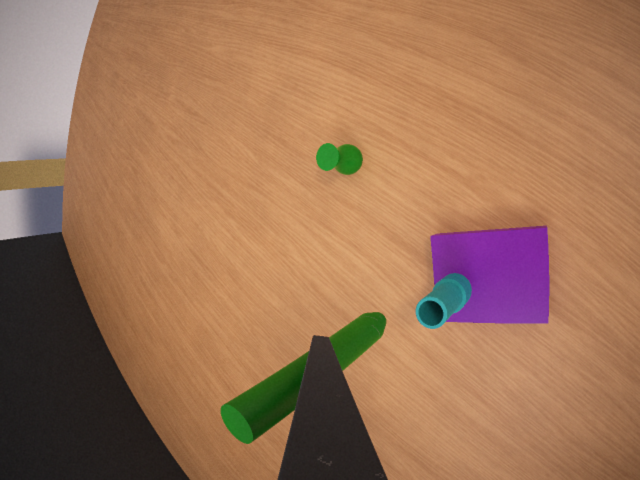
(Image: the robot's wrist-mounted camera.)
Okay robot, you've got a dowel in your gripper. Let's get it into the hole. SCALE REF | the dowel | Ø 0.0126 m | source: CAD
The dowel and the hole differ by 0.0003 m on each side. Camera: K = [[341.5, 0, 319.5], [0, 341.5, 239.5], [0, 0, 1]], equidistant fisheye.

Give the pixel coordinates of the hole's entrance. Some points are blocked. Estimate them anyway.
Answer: (430, 313)
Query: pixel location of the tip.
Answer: (378, 320)
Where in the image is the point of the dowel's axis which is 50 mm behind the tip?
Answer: (306, 375)
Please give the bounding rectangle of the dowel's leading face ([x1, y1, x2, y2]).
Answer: [370, 311, 386, 328]
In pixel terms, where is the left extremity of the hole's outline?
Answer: (418, 310)
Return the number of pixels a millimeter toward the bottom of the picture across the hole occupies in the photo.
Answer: 1.9
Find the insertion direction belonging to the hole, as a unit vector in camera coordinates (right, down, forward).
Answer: [0.61, -0.12, 0.78]
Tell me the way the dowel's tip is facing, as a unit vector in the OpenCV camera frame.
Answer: [0.59, -0.17, 0.79]
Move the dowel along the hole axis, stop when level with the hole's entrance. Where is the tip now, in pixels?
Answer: (406, 301)
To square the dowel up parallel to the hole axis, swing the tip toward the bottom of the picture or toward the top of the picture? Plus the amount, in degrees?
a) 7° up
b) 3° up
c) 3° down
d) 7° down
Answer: c
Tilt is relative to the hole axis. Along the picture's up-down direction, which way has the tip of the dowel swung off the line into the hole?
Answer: Upward
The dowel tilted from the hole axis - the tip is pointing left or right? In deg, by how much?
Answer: left, 1°
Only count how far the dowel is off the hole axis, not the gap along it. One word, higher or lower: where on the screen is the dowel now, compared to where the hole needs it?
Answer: higher
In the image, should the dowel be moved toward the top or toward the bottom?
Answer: Bottom
